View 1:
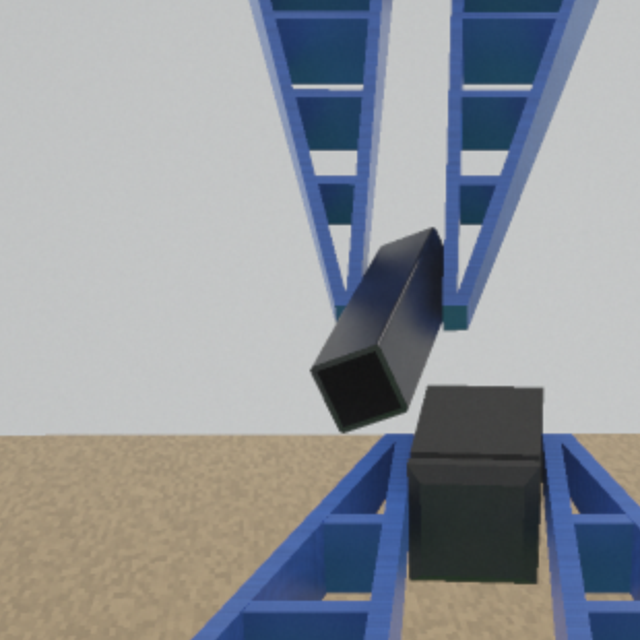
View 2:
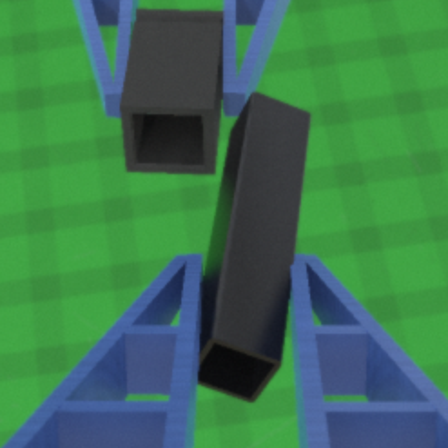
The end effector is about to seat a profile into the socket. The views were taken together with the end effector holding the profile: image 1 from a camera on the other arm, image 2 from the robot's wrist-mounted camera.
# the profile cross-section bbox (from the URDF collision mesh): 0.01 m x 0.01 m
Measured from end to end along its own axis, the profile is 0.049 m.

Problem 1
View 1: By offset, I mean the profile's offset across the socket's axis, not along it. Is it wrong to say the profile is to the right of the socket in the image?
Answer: Yes
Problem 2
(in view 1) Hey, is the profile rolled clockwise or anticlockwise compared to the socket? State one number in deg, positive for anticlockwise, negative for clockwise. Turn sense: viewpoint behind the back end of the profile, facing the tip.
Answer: -22
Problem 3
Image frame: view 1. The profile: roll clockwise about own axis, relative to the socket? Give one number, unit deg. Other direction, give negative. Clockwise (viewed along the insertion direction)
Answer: +22
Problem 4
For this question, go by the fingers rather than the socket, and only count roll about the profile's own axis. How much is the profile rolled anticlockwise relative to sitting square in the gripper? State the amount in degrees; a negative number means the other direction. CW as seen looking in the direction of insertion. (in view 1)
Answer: -23
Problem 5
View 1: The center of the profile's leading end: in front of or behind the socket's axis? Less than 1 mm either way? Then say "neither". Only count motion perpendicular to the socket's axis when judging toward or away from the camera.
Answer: In front
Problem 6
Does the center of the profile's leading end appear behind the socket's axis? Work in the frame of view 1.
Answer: No
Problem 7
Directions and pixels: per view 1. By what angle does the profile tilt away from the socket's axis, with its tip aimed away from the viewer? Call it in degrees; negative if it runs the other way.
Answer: +3
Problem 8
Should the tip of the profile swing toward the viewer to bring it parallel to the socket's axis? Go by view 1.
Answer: Yes
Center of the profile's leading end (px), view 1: (359, 389)
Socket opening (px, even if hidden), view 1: (485, 439)
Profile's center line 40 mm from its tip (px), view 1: (409, 283)
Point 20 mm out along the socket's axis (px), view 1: (493, 383)
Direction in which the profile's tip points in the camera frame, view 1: [-0.12, 0.42, -0.90]
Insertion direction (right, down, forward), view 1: [-0.06, 0.38, -0.92]
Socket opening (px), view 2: (168, 141)
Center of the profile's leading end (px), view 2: (270, 124)
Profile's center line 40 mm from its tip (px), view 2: (240, 319)
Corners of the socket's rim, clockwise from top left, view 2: (132, 115), (202, 117), (203, 167), (136, 164)
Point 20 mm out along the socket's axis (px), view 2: (156, 234)
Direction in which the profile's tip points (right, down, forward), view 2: [0.13, -0.71, 0.69]
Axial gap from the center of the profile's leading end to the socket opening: 1 mm
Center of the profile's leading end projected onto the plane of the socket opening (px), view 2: (270, 117)
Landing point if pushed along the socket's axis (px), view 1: (357, 393)
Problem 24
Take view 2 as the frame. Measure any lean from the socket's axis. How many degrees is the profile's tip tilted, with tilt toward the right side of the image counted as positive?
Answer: 4°
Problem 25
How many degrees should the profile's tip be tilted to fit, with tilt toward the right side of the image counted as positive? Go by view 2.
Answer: -4°
